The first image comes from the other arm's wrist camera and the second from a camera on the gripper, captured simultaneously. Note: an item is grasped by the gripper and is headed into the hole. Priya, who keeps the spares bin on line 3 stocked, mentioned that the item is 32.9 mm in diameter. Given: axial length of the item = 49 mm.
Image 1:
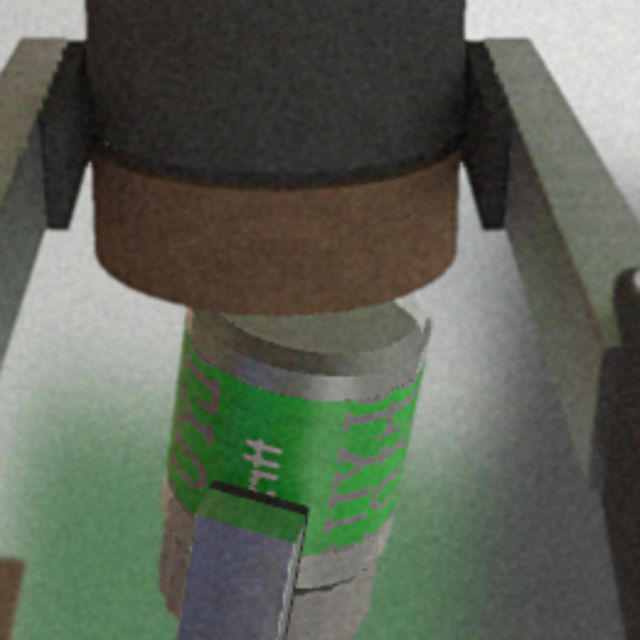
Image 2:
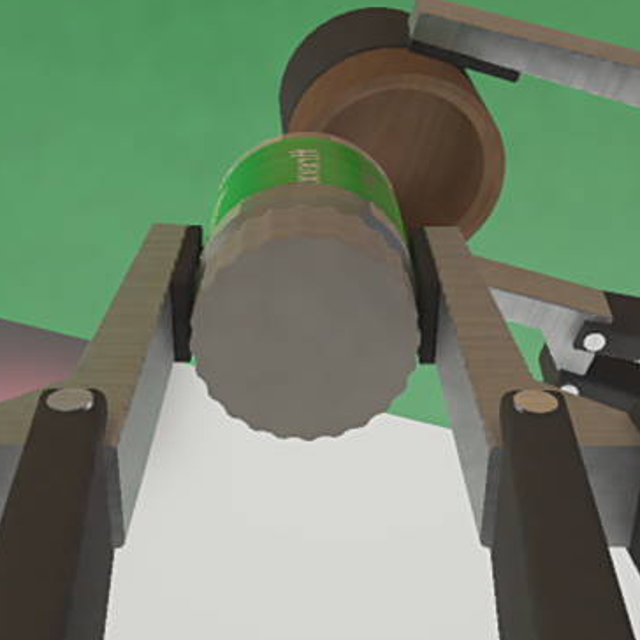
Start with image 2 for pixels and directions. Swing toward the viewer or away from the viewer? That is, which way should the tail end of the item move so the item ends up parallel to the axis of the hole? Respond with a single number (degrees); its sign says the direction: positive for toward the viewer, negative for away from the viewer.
-10.1
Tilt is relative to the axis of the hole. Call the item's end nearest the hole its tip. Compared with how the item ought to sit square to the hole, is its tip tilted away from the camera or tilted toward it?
Away from the camera
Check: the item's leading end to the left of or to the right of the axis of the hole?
left
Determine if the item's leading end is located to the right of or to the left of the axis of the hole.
left
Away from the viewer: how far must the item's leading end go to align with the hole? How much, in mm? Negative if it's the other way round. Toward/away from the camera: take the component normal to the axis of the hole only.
4.5
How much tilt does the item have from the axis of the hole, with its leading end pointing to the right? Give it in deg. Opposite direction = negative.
2.1
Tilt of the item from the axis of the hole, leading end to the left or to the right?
right
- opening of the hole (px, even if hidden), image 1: [275, 241]
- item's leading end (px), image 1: [312, 293]
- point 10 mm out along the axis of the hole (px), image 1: [275, 319]
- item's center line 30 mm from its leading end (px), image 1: [281, 476]
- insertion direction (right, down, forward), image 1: [0.00, -0.96, -0.28]
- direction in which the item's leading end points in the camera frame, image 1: [0.14, -0.91, -0.38]
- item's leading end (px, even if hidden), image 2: [306, 217]
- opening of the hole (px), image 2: [398, 178]
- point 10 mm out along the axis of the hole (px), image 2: [406, 202]
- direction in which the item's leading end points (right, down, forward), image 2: [-0.03, -0.42, 0.91]
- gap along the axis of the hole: 14.5 mm
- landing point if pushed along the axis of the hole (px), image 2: [300, 180]
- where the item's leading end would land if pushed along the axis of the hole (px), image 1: [313, 190]
